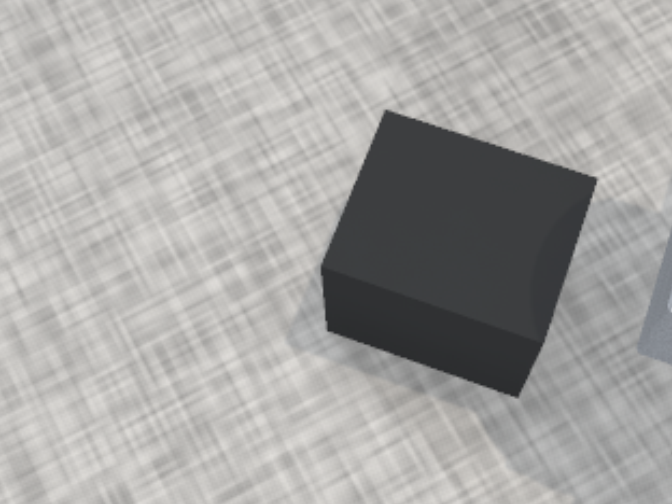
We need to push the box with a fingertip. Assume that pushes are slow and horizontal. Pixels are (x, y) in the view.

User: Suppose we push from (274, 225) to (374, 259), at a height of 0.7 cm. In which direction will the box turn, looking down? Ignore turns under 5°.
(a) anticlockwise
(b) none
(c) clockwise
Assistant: b
